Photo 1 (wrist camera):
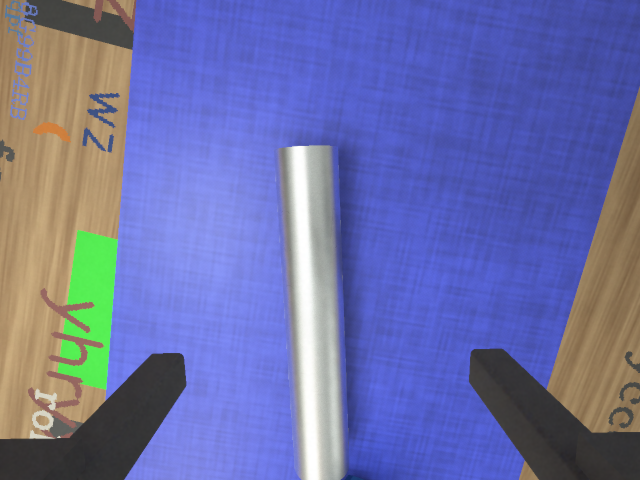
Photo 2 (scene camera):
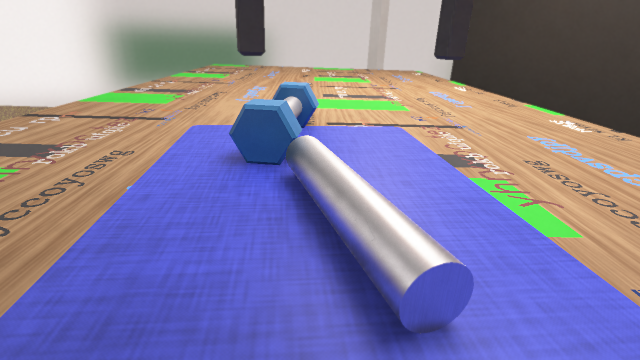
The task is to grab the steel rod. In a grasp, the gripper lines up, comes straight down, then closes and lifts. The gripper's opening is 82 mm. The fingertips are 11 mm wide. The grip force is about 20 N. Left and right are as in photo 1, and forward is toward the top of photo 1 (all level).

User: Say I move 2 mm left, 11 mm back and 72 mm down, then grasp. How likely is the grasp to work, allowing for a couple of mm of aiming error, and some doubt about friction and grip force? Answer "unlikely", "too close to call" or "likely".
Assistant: too close to call

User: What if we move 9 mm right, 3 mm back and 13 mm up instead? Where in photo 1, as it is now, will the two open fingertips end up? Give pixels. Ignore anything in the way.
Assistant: (202, 404) and (522, 401)

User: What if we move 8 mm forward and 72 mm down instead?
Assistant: (241, 276) and (409, 273)

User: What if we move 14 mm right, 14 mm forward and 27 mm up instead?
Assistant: (201, 372) and (590, 367)

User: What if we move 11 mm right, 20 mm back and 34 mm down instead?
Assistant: (250, 369) and (456, 366)

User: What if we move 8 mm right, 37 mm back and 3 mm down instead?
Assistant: (224, 468) and (480, 466)

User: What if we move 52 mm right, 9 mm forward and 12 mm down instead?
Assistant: (360, 323) and (617, 319)

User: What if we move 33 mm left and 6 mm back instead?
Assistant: (78, 387) and (353, 383)
